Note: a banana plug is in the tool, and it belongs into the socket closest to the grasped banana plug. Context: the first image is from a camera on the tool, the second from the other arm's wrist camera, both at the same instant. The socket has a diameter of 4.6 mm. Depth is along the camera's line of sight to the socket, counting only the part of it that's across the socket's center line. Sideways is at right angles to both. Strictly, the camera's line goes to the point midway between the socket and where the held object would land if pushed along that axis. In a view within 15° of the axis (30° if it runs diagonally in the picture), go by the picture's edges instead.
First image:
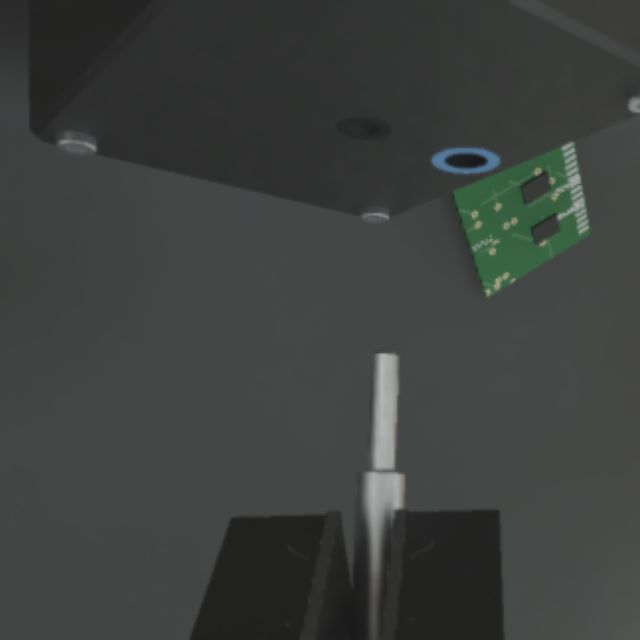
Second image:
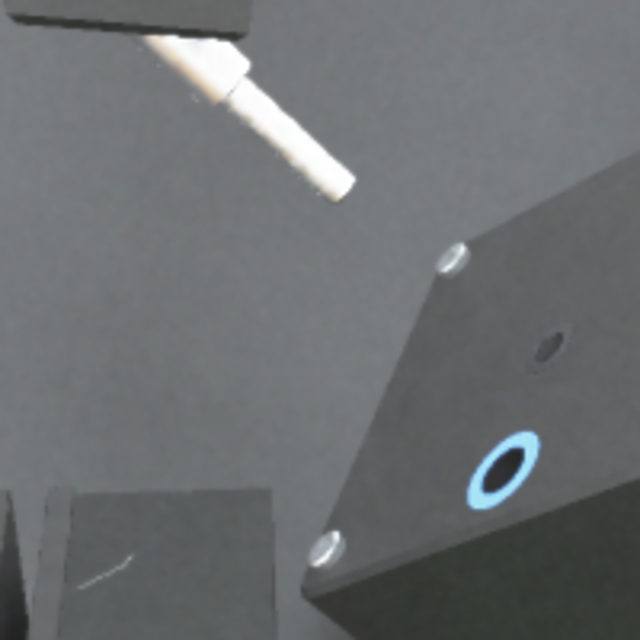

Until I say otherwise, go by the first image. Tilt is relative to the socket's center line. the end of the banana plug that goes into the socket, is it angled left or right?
right
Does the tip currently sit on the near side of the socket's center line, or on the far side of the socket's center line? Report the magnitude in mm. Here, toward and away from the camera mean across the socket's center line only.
far side, 2 mm
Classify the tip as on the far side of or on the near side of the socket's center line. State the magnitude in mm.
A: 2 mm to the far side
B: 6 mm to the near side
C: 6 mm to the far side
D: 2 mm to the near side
A
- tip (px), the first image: (385, 351)
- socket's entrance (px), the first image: (364, 128)
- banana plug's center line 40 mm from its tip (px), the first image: (375, 623)
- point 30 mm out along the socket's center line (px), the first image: (368, 332)
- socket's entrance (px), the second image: (549, 348)
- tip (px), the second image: (345, 194)
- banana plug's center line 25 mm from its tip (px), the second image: (180, 41)
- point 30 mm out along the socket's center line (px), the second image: (373, 186)
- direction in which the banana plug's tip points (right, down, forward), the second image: [0.71, 0.63, 0.33]
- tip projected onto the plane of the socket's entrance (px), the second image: (538, 370)
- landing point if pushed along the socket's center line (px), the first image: (380, 135)
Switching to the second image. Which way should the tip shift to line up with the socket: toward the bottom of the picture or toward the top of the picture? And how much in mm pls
up, 3 mm
